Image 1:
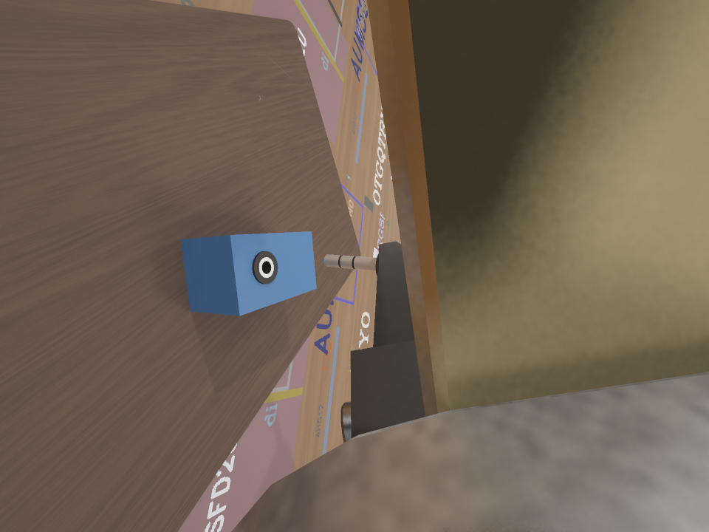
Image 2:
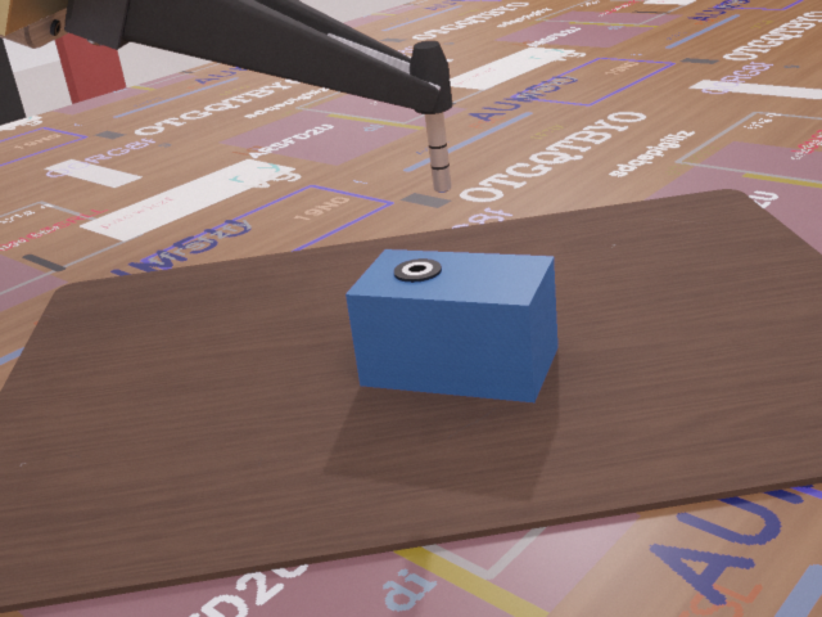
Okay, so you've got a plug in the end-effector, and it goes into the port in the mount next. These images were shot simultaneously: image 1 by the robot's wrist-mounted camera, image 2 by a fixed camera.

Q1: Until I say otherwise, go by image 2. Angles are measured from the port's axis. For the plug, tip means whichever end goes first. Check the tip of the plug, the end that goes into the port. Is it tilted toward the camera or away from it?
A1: Away from it

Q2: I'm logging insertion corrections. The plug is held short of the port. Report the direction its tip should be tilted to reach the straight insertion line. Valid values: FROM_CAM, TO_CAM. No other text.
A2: TO_CAM

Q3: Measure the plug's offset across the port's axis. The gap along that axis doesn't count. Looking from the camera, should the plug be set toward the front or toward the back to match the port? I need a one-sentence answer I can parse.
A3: It should be set toward the back.

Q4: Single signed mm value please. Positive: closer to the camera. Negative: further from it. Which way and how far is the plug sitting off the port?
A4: 2.7

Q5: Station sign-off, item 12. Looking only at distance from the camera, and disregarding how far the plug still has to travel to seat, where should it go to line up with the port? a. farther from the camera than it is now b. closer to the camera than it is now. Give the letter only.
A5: a

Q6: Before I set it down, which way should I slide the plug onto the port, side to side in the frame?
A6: Left
